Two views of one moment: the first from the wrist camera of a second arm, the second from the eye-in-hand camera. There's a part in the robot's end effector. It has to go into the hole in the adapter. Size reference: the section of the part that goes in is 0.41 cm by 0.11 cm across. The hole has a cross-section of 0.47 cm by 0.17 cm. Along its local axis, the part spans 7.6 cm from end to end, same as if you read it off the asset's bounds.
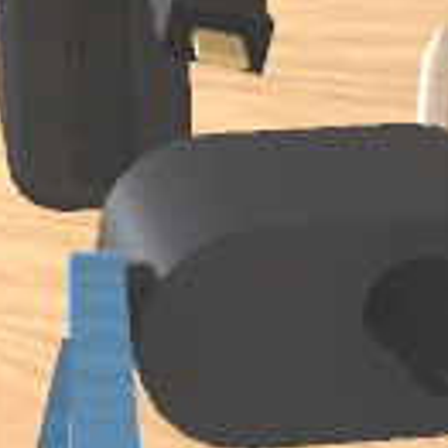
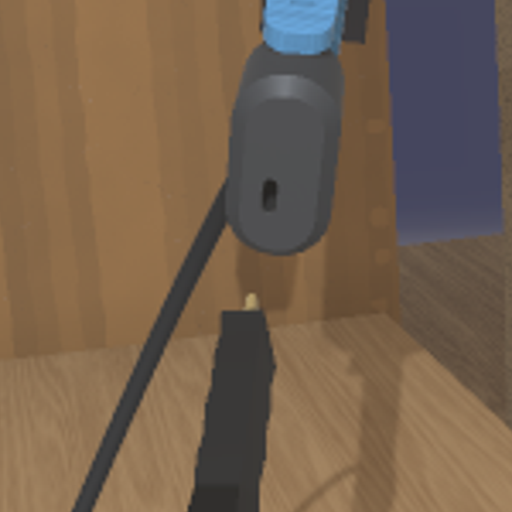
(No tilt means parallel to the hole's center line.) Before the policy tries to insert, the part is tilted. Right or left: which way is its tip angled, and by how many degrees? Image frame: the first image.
Left, 7.8 degrees
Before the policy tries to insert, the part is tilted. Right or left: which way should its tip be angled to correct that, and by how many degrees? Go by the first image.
Right, 7.8 degrees
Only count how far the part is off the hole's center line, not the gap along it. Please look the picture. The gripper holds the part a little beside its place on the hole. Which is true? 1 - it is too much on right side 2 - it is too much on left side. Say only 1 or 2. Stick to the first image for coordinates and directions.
2
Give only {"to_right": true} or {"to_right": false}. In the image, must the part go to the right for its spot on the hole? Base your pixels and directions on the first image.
{"to_right": true}
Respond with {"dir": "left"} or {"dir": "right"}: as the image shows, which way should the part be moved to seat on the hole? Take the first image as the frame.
{"dir": "right"}
